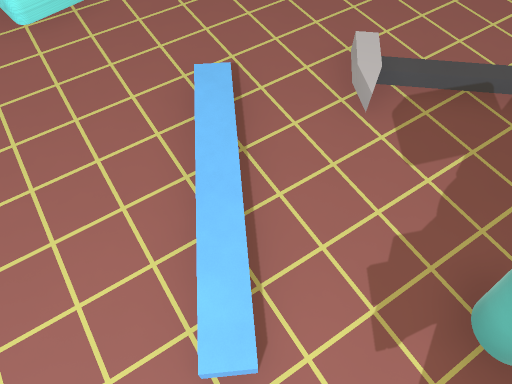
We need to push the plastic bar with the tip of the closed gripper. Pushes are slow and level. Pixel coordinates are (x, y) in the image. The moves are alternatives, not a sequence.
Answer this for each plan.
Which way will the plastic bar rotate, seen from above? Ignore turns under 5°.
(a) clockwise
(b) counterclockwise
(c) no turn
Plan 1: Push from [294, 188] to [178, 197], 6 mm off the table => a
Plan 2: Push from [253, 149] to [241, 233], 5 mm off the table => c
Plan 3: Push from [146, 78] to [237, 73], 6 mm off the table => a
